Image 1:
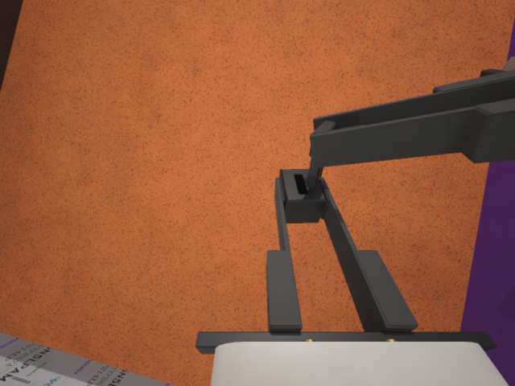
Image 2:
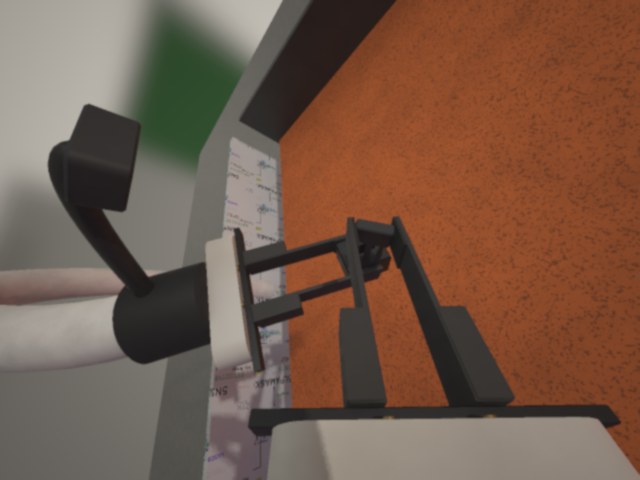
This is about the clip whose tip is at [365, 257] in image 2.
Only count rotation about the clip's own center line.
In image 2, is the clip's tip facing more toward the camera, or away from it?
away
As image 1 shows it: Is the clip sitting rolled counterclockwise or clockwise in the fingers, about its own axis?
clockwise
